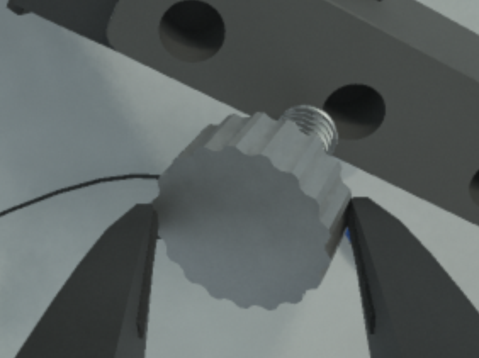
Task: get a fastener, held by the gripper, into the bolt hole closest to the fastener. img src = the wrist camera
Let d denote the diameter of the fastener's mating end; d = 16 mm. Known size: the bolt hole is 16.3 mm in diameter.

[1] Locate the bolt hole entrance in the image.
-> [353, 112]

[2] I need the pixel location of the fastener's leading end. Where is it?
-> [308, 132]

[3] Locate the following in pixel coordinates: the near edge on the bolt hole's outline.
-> [347, 84]

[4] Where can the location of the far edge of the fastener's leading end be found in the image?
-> [313, 158]

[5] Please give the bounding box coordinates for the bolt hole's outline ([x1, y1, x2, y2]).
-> [321, 83, 385, 140]

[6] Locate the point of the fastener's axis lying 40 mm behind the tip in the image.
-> [250, 213]

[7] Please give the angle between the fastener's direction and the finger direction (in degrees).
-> 22°

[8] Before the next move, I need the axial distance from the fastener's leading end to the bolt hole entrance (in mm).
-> 8.5 mm

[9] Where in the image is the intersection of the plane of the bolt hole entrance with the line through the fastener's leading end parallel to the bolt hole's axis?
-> [305, 116]

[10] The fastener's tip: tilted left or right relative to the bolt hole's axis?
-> Right

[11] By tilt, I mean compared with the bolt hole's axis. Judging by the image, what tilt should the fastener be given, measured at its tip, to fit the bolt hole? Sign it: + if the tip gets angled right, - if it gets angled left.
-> -21°

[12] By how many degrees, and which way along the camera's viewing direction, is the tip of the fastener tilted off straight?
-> 7° away from the camera

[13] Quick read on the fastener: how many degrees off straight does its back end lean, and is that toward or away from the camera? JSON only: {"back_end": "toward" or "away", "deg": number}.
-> {"back_end": "toward", "deg": 7}

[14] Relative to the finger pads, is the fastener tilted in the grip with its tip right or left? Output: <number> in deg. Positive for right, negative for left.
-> 22
